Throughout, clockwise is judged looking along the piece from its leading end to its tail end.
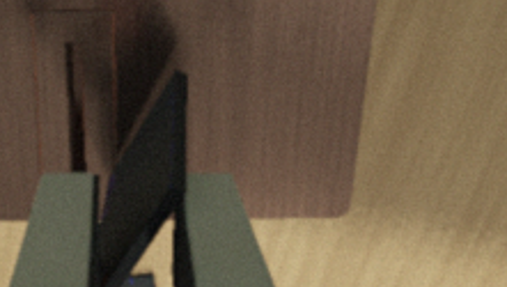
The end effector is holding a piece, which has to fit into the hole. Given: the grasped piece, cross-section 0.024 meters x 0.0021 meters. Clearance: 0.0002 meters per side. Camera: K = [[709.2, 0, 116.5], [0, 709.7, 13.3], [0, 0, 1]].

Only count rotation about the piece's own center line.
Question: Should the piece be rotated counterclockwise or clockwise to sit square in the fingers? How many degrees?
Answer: 27 deg clockwise
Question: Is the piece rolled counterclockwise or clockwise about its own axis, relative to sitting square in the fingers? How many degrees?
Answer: 27 deg counterclockwise
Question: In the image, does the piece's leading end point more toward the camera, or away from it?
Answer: away
